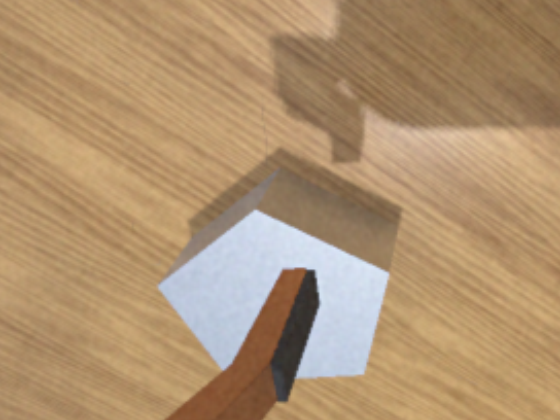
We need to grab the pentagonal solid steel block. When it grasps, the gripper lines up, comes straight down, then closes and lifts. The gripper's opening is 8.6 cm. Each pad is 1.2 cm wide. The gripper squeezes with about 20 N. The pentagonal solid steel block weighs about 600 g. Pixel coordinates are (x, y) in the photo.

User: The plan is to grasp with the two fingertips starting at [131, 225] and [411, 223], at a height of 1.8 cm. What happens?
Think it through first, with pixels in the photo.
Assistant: Way in: clear.
The fingers overlap it by 0.3 cm from their tips.
They meet a corner or a slope.
That's too steep for friction to hold.
Answer: It slips out as the fingers close.
